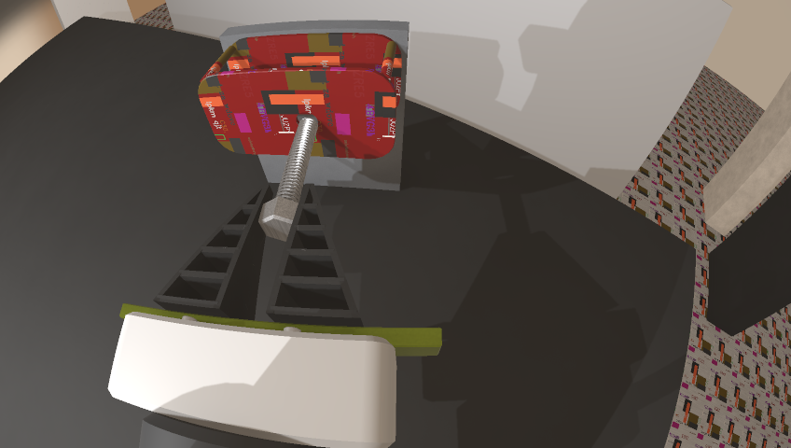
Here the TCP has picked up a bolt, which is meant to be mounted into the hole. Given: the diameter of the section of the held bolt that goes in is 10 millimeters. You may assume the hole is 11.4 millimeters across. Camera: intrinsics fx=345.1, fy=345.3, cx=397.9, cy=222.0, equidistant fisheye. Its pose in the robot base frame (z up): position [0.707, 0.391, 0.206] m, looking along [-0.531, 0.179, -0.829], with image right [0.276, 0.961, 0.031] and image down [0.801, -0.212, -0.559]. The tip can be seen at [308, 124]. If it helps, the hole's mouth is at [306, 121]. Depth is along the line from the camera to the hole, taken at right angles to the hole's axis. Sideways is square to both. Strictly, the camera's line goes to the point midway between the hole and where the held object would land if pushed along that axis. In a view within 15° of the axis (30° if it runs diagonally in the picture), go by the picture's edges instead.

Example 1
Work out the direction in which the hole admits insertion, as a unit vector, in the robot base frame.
[-0.94, 0.35, 0.00]
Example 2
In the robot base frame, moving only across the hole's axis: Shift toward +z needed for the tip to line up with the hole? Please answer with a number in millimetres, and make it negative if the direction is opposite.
0.4
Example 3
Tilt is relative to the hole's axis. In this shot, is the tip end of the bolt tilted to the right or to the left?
It's tilted to the left.
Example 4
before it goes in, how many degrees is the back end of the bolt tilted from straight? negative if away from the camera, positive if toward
+2.4°
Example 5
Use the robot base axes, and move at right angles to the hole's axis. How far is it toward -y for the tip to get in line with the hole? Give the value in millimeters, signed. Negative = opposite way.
1.4
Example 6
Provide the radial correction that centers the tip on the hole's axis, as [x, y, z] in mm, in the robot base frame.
[-0.5, -1.4, 0.4]
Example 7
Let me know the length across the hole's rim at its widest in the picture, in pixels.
22
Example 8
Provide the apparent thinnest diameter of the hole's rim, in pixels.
17
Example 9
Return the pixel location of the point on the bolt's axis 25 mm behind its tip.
[298, 160]
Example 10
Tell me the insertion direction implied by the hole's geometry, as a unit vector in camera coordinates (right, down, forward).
[0.07, -0.83, 0.56]
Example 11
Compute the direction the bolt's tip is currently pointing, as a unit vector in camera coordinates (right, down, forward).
[0.01, -0.82, 0.57]
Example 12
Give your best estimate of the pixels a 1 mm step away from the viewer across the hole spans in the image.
1.5
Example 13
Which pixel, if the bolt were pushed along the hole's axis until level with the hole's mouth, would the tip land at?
[309, 121]
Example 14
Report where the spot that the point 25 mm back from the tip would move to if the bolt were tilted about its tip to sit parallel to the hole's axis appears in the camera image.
[295, 160]
